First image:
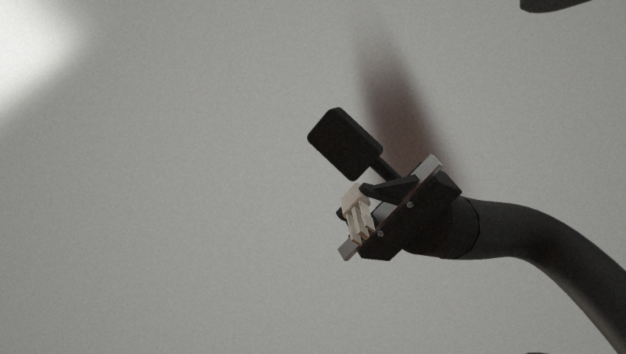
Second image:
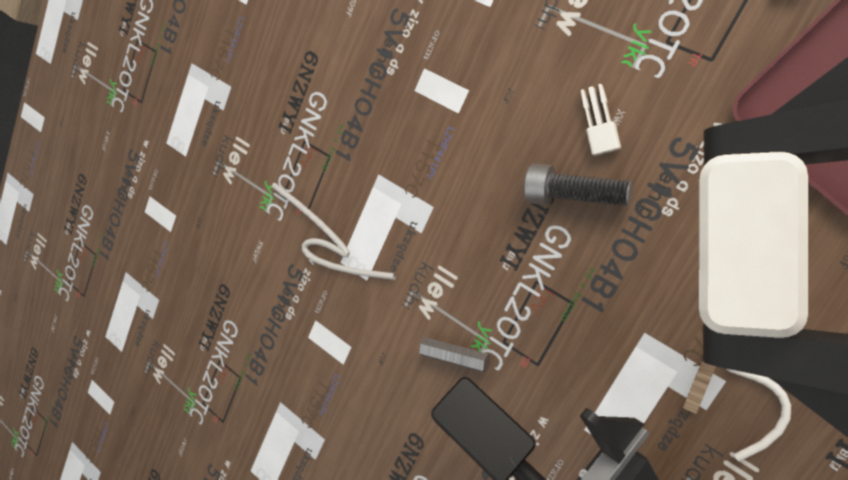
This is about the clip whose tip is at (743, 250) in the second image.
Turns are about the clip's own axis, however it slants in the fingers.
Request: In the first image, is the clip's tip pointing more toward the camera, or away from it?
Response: Toward
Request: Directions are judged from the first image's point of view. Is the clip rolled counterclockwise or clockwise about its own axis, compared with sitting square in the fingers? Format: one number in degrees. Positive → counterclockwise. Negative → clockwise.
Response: 0
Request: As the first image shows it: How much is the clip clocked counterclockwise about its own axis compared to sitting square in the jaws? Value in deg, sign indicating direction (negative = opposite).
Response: 0
